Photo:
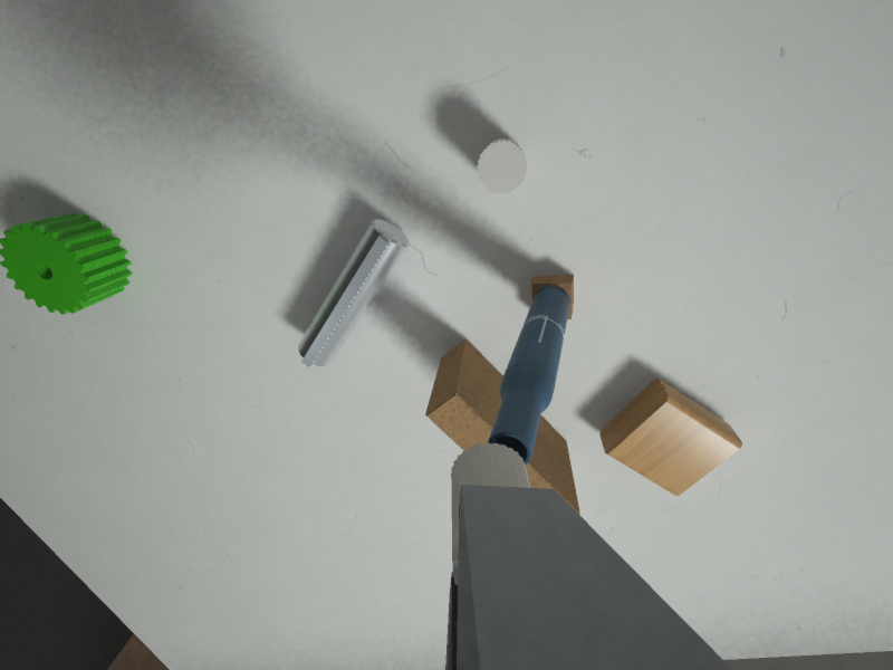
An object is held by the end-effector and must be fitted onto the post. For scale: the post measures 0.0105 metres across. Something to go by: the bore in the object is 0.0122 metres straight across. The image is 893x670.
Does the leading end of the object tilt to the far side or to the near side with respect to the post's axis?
Far side
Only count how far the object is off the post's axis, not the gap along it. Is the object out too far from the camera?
Yes
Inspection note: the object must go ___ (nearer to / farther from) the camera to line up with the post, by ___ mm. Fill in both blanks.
Nearer to, 2.9 mm
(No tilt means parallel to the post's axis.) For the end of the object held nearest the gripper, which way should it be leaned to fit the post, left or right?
left
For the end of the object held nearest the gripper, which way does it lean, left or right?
right
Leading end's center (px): (488, 472)
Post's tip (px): (508, 451)
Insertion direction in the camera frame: [0.31, -0.44, 0.84]
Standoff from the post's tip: 5.6 mm
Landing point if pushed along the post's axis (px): (493, 455)
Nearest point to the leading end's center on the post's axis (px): (504, 467)
